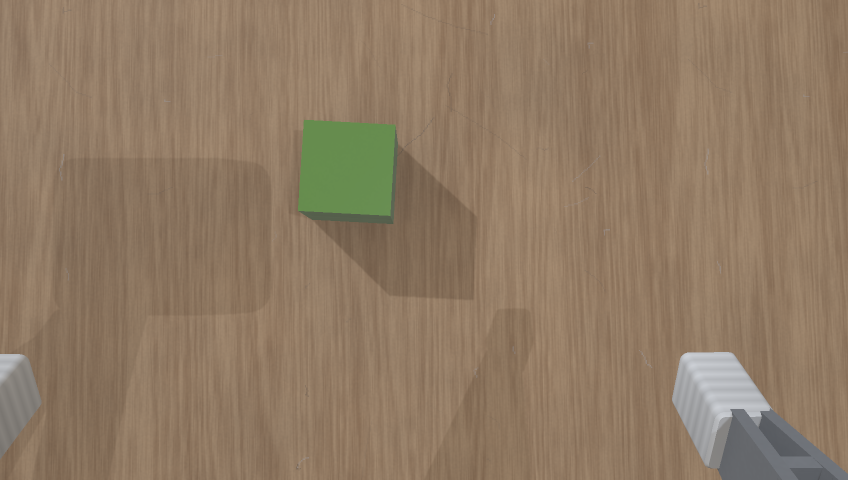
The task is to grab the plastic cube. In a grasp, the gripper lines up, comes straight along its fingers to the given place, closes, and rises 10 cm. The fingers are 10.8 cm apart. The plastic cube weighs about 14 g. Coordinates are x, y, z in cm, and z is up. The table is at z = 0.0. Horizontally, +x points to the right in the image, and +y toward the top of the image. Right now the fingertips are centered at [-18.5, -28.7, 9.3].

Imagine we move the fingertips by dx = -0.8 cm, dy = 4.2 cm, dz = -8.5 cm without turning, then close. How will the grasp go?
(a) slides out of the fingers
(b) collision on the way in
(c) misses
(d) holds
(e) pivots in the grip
d
